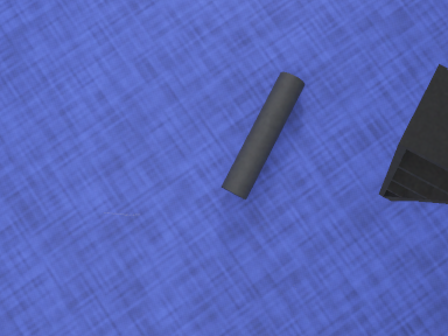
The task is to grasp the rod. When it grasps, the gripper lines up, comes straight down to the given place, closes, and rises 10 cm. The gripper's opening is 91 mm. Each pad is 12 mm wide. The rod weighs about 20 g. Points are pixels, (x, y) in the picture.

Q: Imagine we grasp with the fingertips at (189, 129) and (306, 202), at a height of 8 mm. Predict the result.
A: It's held firmly, and lifts cleanly.
